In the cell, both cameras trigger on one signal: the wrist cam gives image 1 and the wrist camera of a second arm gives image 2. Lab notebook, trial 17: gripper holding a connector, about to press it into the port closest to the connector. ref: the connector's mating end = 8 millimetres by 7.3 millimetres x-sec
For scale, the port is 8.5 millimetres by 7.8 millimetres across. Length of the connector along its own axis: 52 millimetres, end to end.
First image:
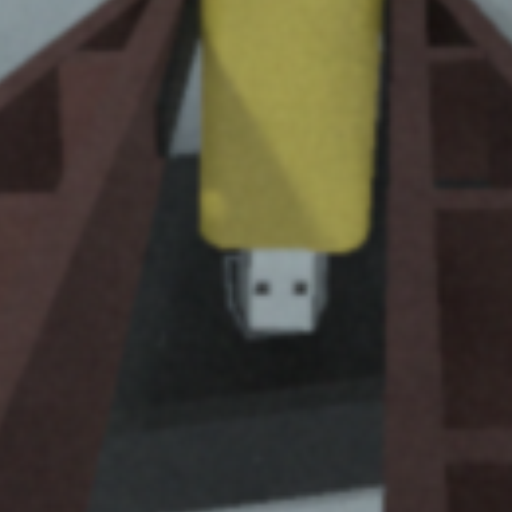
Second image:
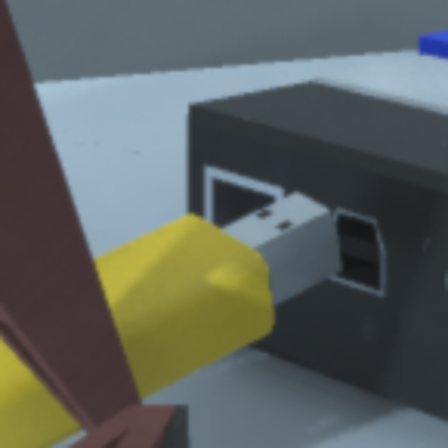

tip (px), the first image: (281, 298)
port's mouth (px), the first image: (276, 291)
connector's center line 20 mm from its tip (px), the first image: (287, 144)
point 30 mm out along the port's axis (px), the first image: (270, 124)
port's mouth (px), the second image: (356, 250)
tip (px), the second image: (317, 228)
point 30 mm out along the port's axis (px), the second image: (142, 308)
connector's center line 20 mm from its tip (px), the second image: (170, 301)
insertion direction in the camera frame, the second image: [0.69, -0.11, 0.71]
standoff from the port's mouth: 6 mm
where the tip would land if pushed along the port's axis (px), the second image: (355, 219)
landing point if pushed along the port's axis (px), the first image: (282, 327)

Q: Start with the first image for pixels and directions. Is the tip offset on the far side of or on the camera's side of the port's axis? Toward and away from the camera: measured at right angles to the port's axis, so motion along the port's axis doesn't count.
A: camera's side

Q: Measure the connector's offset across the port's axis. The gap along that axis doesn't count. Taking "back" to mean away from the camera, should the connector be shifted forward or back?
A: back

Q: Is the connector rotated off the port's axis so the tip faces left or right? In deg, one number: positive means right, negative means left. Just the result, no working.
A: -3

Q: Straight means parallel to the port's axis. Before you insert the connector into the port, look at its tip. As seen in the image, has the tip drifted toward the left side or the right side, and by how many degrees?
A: The left side, 3 degrees

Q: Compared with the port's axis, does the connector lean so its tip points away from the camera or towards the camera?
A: towards

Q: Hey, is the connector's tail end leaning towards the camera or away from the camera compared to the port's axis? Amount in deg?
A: away, 13°

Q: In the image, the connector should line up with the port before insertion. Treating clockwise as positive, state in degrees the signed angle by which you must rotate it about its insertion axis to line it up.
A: -9°

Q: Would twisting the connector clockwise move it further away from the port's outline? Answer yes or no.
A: Yes

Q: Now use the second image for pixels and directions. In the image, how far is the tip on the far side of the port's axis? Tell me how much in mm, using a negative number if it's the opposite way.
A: -1

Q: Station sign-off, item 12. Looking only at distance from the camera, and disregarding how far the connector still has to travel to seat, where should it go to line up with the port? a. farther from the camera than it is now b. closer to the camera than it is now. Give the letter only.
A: a

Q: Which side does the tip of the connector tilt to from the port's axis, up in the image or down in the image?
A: up
